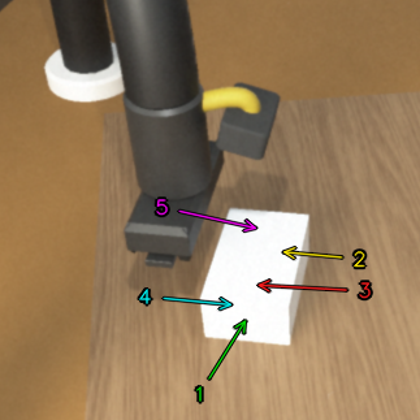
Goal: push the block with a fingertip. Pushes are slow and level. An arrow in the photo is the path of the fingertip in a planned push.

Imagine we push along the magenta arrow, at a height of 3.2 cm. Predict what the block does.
It slides, and turns clockwise by about 20° (seen from above).
